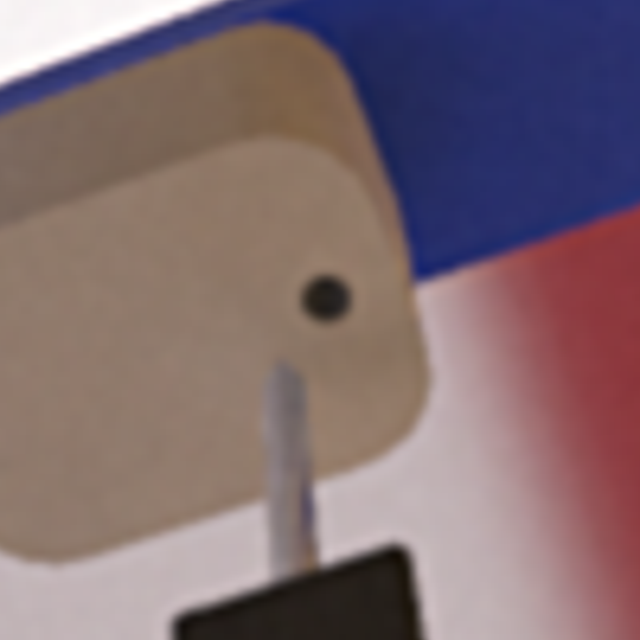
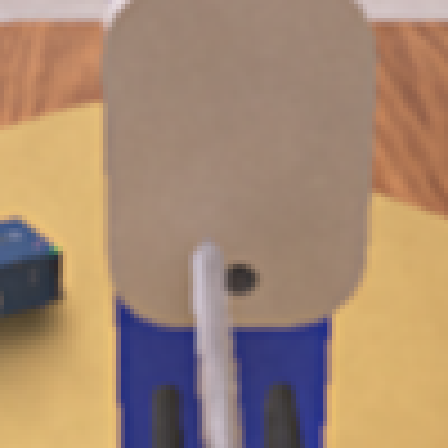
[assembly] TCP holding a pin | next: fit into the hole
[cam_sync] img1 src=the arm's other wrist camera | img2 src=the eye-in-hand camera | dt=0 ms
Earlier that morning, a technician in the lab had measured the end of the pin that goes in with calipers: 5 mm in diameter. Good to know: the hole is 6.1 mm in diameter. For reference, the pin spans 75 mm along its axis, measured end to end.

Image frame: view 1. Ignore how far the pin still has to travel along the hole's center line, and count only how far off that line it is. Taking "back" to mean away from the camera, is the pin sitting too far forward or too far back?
too far back
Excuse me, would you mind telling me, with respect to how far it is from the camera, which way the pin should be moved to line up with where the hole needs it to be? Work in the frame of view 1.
Nearer the camera
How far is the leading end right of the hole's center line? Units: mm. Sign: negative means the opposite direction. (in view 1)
-5.8
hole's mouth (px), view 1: (326, 299)
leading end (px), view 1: (282, 361)
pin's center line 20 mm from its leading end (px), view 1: (287, 440)
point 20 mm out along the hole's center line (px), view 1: (335, 374)
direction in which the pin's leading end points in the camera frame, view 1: [-0.01, -0.37, 0.93]
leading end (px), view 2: (207, 240)
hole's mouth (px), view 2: (239, 280)
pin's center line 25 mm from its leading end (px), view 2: (212, 310)
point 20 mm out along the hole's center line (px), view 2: (246, 337)
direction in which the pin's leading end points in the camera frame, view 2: [-0.01, -0.37, 0.93]
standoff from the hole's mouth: 0.2 mm
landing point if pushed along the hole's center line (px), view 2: (207, 240)
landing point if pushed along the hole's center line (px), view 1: (282, 360)
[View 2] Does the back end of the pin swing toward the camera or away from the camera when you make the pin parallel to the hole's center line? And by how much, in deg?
0 deg
